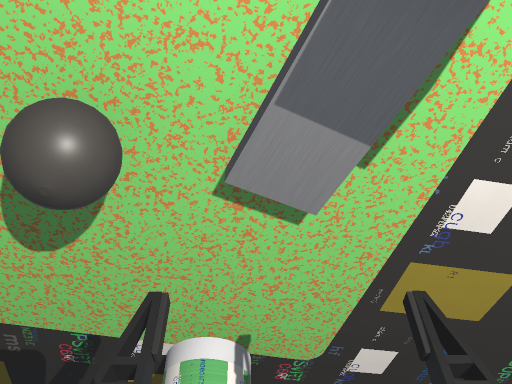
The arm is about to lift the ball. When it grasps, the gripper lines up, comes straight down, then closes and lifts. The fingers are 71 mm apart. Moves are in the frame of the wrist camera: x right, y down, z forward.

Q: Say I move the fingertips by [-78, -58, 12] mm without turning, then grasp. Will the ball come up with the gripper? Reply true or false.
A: false
